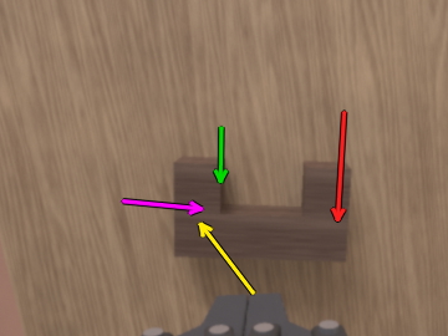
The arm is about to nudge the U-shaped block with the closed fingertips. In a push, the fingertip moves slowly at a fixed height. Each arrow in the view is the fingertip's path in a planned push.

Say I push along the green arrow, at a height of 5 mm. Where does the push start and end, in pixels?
From (221, 128) to (220, 181)

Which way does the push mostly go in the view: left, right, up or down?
down

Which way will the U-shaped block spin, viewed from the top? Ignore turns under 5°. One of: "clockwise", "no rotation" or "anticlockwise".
anticlockwise
